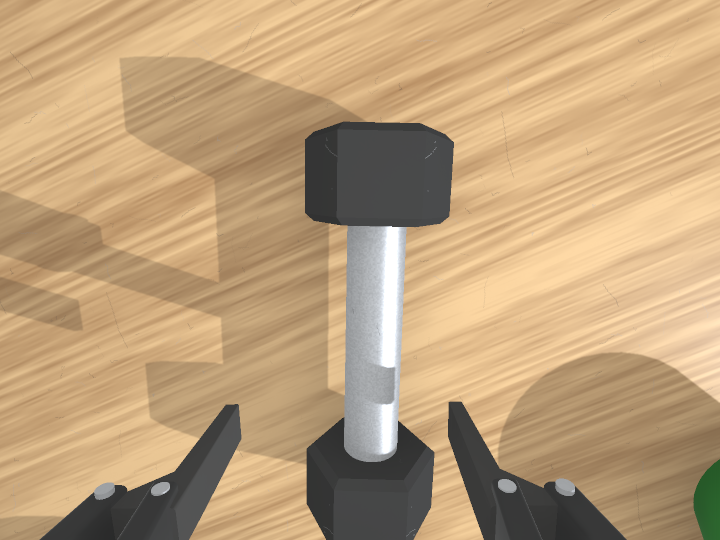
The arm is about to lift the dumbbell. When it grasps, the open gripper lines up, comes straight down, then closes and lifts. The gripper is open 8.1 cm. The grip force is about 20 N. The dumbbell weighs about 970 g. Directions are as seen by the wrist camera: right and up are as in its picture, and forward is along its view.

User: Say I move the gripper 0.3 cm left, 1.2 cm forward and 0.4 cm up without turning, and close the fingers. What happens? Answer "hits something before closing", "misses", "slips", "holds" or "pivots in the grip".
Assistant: slips

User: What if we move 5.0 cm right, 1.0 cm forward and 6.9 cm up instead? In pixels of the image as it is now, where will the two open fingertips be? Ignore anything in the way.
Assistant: [367, 247] and [563, 244]

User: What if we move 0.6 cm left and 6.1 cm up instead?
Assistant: [225, 266] and [432, 262]

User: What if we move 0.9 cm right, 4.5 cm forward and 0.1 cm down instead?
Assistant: [284, 389] and [445, 387]

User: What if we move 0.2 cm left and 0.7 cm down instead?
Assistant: [235, 439] and [443, 436]

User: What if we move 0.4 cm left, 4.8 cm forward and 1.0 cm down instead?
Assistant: [261, 406] and [419, 404]
